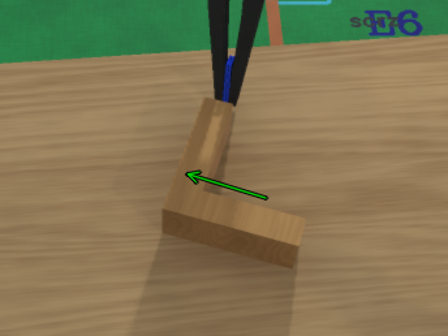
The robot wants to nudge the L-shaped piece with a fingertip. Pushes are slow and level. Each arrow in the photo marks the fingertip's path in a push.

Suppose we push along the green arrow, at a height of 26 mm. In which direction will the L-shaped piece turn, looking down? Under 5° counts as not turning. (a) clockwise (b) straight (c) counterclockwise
b
